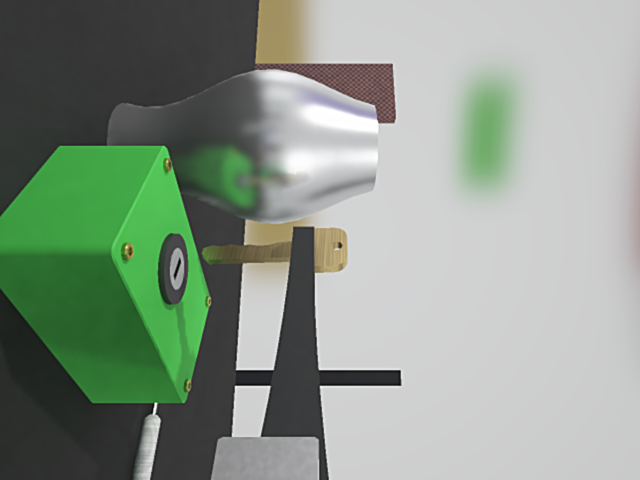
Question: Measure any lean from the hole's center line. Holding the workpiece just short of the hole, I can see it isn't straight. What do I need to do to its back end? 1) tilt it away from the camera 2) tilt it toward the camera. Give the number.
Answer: 1

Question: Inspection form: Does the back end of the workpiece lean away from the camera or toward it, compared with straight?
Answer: The back end leans 5° toward the camera.

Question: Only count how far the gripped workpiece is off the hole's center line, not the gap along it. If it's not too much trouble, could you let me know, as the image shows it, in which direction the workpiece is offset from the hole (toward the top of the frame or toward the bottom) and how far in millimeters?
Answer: Toward the top of the frame, 5 mm

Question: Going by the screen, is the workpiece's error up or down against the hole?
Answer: The error is up on the screen.

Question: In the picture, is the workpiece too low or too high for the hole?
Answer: It's too high in the picture.

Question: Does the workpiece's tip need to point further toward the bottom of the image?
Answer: No

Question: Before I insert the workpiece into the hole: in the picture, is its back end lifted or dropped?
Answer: Lifted
